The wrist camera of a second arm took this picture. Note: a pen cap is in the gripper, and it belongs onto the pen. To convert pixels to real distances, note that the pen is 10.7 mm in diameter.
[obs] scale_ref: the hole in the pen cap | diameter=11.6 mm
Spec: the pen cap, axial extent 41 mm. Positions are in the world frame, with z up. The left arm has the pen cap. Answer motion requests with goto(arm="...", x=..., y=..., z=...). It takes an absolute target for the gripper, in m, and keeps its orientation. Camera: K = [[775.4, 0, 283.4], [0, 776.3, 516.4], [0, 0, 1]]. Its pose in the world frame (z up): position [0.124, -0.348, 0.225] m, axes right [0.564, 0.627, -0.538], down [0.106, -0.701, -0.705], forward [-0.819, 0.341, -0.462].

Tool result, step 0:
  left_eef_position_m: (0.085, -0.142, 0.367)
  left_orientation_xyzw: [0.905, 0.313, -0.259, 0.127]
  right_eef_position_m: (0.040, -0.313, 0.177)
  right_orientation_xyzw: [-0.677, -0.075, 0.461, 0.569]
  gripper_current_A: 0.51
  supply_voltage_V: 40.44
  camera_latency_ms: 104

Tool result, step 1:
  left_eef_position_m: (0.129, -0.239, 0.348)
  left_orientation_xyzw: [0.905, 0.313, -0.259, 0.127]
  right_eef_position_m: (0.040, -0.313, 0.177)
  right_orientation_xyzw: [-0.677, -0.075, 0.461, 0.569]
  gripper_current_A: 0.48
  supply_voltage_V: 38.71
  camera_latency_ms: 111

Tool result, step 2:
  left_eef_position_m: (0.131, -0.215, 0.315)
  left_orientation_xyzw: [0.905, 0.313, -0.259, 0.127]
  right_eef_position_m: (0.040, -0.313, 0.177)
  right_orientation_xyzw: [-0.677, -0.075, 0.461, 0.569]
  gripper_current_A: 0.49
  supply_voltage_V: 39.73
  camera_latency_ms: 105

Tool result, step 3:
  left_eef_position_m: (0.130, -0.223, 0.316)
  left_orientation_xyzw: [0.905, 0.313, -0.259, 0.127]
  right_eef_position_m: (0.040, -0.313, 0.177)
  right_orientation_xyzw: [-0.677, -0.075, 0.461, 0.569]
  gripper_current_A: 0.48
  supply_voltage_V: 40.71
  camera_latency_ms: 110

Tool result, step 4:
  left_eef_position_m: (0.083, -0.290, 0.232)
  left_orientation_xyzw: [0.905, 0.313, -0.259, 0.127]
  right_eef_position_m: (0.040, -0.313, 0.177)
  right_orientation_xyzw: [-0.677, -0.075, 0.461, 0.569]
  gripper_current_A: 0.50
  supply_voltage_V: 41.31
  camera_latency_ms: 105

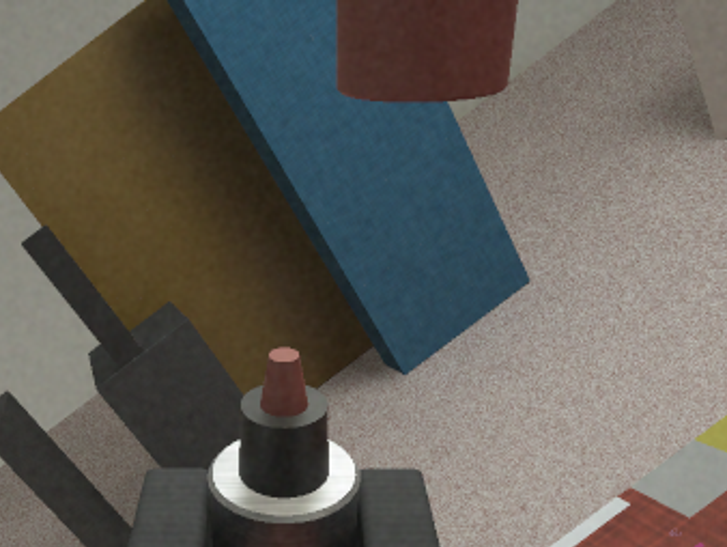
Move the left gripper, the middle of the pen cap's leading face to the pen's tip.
goto(arm="left", x=0.064, y=-0.304, z=0.217)
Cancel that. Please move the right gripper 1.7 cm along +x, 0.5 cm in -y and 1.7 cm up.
goto(arm="right", x=0.057, y=-0.318, z=0.194)
